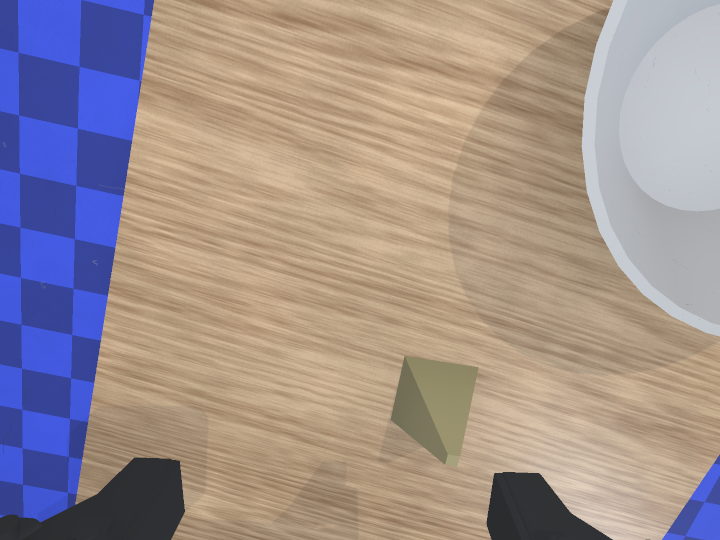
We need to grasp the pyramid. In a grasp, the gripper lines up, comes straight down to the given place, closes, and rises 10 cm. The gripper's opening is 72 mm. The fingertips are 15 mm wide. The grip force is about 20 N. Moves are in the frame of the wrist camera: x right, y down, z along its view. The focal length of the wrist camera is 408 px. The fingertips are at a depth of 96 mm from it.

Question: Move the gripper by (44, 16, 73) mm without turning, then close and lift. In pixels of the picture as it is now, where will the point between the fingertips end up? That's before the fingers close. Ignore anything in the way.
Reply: (454, 435)

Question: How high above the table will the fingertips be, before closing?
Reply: 25 mm

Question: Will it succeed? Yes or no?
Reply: Yes

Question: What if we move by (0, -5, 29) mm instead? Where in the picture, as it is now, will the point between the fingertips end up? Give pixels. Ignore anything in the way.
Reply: (341, 424)

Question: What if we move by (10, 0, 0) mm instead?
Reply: (380, 491)

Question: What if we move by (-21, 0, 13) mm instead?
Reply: (259, 465)
